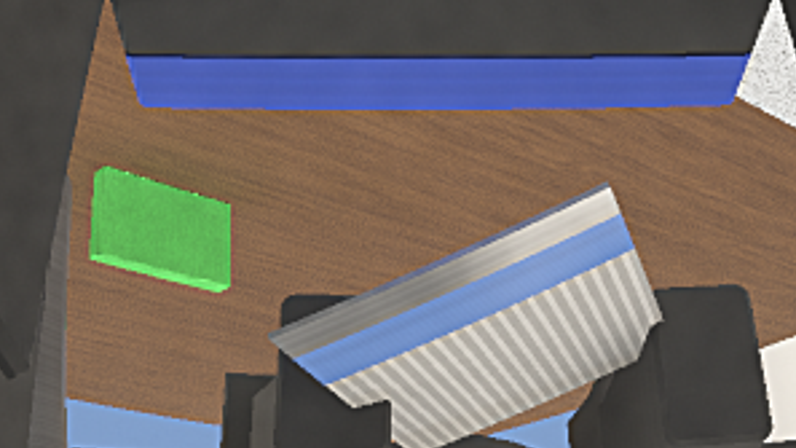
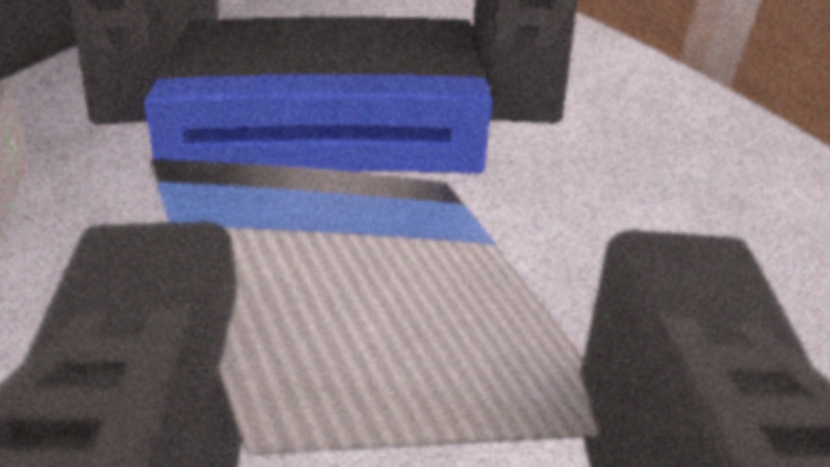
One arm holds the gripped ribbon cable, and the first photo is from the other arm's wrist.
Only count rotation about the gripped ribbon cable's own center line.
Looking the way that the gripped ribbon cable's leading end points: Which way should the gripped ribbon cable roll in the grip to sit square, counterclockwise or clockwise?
counterclockwise
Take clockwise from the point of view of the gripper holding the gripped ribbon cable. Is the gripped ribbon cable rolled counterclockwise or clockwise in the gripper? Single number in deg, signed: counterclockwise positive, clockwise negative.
-17
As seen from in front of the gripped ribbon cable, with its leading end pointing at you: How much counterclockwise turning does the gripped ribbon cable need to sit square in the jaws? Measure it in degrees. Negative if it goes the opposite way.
-17
